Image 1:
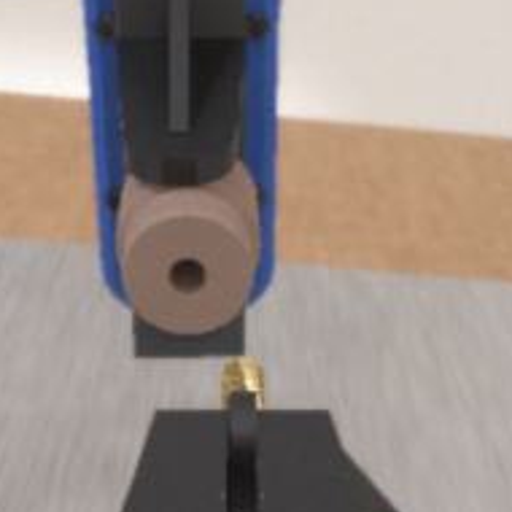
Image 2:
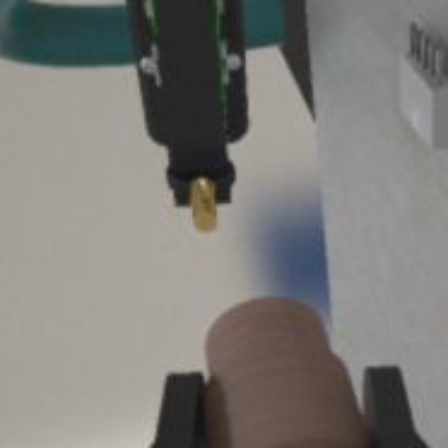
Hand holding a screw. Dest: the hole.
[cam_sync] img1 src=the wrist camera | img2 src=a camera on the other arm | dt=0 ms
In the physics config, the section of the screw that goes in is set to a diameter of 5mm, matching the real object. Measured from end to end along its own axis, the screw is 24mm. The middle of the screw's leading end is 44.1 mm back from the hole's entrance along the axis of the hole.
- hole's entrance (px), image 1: [187, 275]
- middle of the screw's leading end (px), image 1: [242, 374]
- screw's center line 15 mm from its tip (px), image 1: [242, 442]
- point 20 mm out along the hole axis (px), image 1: [186, 334]
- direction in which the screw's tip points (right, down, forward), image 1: [0.00, -0.53, 0.85]
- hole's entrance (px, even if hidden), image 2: [265, 341]
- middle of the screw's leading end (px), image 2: [205, 223]
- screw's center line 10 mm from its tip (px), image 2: [203, 195]
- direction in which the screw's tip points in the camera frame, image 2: [0.17, 0.71, -0.68]
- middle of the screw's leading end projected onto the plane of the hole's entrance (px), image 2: [229, 376]
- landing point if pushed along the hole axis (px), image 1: [234, 234]
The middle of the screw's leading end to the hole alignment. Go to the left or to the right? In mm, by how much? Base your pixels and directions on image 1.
7 mm left
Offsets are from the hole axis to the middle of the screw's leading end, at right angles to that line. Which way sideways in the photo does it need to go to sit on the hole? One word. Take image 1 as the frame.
left
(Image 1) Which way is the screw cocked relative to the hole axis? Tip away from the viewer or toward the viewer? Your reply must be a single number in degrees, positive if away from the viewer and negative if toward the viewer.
-2.1
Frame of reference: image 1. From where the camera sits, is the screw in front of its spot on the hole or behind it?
in front
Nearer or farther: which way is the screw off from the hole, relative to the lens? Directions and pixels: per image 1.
Nearer
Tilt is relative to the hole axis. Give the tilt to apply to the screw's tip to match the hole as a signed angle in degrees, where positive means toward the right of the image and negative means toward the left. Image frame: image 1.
-1.5°
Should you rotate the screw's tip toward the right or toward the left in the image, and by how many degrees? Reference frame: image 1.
Toward the left, 1.5°
